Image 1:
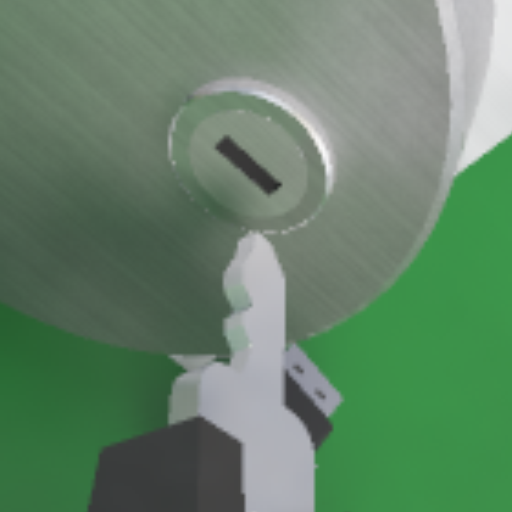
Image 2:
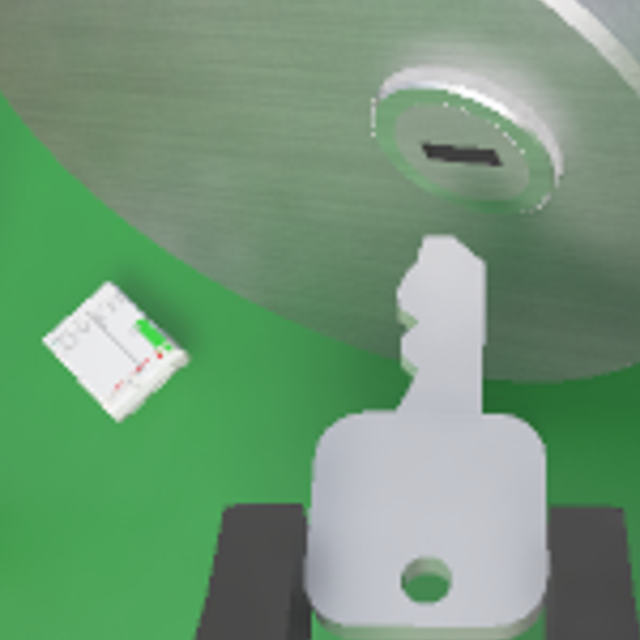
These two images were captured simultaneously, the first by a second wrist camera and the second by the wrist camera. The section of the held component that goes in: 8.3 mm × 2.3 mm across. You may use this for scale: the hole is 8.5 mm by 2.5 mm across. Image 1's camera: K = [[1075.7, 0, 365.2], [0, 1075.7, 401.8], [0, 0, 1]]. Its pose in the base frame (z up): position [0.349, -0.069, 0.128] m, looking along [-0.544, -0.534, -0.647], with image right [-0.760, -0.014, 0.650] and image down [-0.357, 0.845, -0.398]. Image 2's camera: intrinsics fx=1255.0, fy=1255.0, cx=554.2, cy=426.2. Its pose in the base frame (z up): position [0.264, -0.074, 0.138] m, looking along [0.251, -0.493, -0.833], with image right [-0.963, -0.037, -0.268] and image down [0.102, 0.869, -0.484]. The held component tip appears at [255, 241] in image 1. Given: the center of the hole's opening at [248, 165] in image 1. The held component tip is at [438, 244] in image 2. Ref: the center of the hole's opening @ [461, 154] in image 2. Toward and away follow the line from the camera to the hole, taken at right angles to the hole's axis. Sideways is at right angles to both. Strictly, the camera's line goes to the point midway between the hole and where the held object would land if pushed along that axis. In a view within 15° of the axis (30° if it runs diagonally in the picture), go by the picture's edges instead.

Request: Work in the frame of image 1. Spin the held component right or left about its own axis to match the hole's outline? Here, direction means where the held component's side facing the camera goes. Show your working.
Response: Across its tip, its midline runs from [246, 245] to [264, 238]
Matched to the hole, that would run from [248, 247] to [261, 236]
So it's rolled about 19° right
Final answer: left

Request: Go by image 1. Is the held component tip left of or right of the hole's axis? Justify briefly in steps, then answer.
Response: Tip at [255, 241], hole at [248, 165]
Gap along the axis ≈ 12.8 mm
Pushed straight in, it lands at [290, 174]
Its miss has a component of 41.0 px right
Scale that way ≈ 8.87 px/mm
Offset = 41.0 / 8.87 = 4.6 mm
Final answer: right

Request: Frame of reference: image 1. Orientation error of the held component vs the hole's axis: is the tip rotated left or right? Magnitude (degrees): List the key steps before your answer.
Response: Tip at [255, 241]
20 mm back along its center line: [248, 405]
If it were straight, that would be at [188, 369]
The difference has a component of 71.1 px right
At about 10.54 px/mm, that's 71.1 / 10.54 = 6.7 mm
Its back end leans asin(6.7 / 20) = 20° that way, so its tip points left
Final answer: left, 20°

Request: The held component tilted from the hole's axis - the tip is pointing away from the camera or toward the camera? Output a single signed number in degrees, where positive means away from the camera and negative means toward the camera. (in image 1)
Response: -6
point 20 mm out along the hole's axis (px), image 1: [186, 273]
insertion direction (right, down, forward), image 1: [0.24, -0.70, 0.67]
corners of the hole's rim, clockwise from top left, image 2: [419, 142], [495, 149], [503, 166], [428, 159]
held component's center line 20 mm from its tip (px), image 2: [432, 434]
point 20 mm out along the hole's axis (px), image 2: [384, 321]
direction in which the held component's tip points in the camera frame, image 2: [-0.02, -0.87, 0.50]
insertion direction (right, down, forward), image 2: [0.33, -0.86, 0.39]
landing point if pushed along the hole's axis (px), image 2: [487, 136]

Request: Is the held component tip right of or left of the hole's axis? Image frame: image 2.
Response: right

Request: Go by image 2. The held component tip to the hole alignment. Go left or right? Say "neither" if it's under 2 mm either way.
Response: neither
